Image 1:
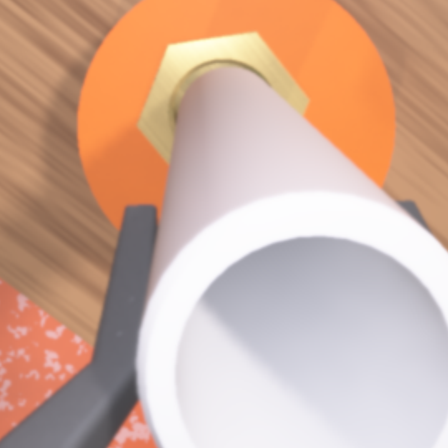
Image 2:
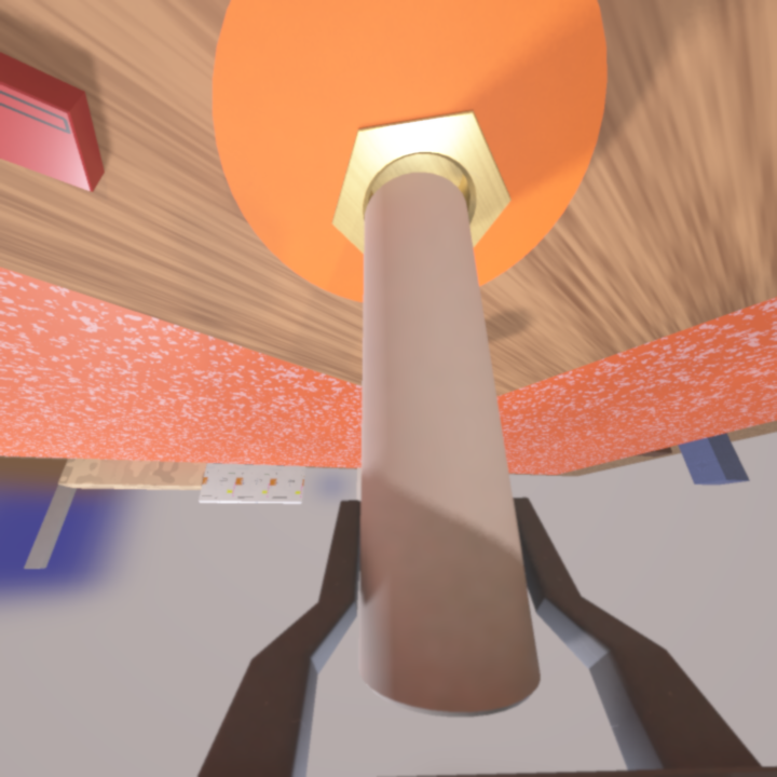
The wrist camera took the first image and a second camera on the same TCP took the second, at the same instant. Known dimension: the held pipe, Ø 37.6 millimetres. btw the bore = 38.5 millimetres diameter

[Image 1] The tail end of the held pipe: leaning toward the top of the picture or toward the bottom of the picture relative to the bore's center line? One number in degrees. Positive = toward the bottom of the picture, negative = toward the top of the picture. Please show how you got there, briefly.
Tip at [228, 116]
50 mm back along its center line: [241, 154]
If it were straight, that would be at [242, 164]
The difference has a component of 9.7 px toward the top of the picture
At about 3.6 px/mm, that's 9.7 / 3.6 = 2.7 mm
Its tail end leans asin(2.7 / 50) = 3° that way, so its tip points toward the bottom of the picture
=> -3

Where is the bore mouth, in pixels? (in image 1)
[223, 113]

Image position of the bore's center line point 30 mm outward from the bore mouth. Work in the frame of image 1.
[229, 136]

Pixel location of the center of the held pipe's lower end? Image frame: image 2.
[415, 223]

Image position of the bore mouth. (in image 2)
[418, 212]

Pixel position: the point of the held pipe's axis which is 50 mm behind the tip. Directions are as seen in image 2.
[423, 340]

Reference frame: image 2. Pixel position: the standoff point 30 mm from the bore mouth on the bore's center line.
[423, 272]

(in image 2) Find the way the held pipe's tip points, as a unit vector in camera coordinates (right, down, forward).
[-0.02, -0.93, 0.38]

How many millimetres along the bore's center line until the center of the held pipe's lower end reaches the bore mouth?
5.6 mm

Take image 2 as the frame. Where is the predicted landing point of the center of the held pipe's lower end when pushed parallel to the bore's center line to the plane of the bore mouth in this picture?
[414, 212]

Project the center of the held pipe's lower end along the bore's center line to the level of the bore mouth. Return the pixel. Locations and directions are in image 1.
[227, 113]

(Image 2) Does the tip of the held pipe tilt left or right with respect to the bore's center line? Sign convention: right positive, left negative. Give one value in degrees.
0
